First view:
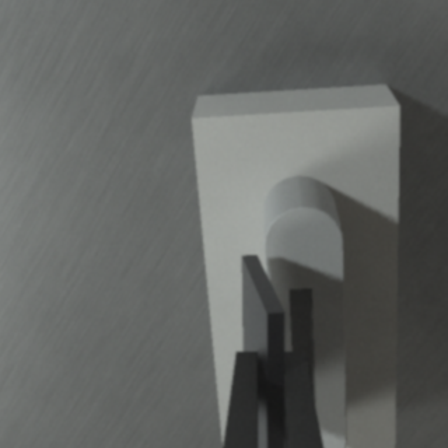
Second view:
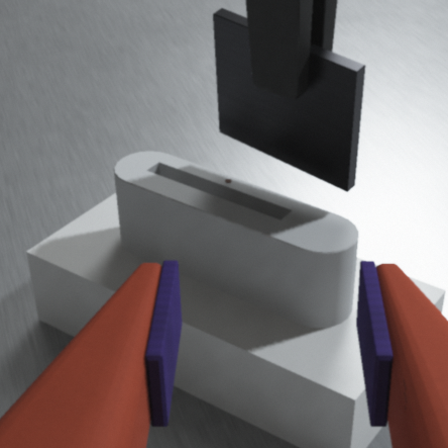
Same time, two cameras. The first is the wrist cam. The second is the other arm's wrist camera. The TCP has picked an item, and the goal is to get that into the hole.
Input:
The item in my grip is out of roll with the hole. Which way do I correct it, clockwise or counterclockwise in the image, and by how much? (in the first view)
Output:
Counterclockwise, by 3.5°.
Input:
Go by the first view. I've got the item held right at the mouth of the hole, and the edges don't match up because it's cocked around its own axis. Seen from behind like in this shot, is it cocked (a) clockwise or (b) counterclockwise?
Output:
a
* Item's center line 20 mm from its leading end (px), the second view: (285, 104)
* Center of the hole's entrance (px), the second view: (217, 189)
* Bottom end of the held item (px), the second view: (285, 158)
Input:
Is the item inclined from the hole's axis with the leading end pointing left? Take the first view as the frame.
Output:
Yes
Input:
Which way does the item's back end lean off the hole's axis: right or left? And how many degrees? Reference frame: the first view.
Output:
Right, 8.8°
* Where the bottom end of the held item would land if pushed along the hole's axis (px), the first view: (250, 323)
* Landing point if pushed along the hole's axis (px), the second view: (284, 184)
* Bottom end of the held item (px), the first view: (250, 338)
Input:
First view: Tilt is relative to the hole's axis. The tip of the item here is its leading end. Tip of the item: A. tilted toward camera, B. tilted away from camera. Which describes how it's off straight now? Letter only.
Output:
B
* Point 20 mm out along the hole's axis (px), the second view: (215, 131)
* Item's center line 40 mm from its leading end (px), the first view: (274, 407)
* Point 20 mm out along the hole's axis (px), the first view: (307, 405)
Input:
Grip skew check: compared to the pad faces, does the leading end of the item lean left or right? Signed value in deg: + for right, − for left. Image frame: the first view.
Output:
-8.4
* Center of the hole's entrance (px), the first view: (303, 367)
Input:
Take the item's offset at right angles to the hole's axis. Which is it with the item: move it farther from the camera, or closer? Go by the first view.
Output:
Move it farther from the camera, 15.2 mm.
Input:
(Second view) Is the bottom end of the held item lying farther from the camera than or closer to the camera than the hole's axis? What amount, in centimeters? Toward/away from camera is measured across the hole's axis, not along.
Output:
Farther, 0.35 cm
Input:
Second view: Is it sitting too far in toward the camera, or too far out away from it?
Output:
Too far out away from it
